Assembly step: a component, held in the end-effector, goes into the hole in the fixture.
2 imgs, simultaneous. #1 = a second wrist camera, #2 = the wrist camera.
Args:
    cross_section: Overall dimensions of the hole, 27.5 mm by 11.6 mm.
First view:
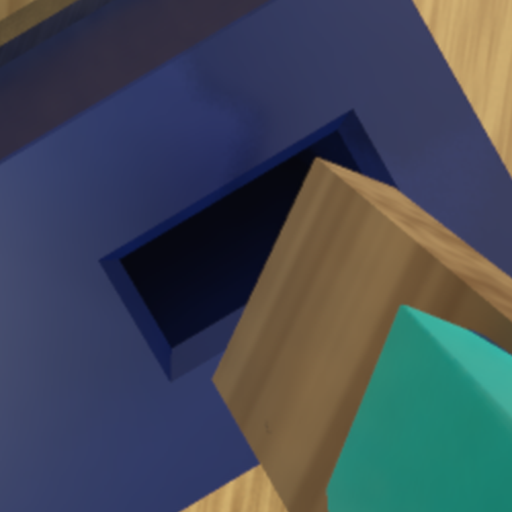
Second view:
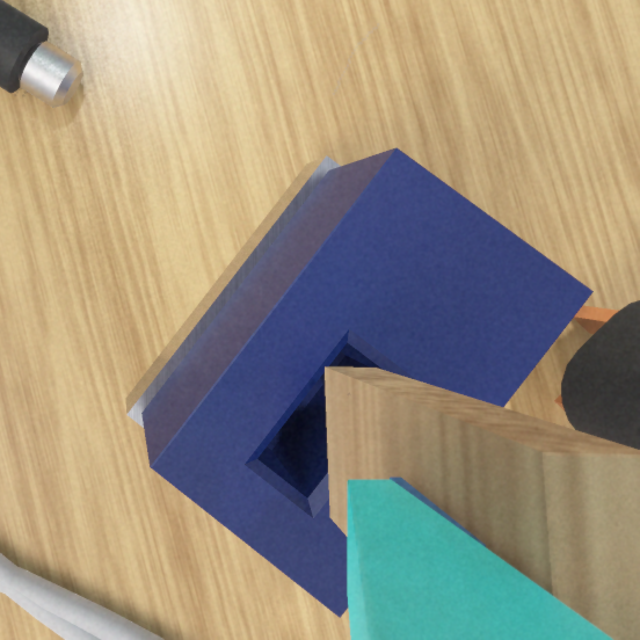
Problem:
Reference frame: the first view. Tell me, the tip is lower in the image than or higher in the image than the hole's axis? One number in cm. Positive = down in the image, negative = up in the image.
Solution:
0.00

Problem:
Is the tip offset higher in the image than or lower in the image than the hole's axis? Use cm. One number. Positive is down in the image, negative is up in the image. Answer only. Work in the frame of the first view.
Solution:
0.00

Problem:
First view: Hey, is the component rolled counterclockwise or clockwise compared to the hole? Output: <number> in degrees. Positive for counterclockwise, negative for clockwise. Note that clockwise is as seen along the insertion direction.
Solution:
38

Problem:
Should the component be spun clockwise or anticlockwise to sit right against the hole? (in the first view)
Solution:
clockwise

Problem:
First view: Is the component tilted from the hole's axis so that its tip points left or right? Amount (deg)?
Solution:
0°

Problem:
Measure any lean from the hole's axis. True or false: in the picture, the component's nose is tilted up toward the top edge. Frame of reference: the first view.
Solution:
True
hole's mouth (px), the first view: (261, 246)
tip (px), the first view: (301, 283)
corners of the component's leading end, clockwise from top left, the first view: (315, 156), (393, 187), (288, 406), (211, 378)
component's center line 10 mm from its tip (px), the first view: (348, 338)
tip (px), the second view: (352, 441)
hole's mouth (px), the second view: (331, 423)
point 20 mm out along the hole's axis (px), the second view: (378, 462)
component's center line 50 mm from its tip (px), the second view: (563, 584)
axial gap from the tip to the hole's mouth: 1.01 cm
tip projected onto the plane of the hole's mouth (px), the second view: (331, 423)
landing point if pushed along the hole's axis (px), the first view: (261, 246)

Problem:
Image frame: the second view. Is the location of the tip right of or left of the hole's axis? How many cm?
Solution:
0.00 cm
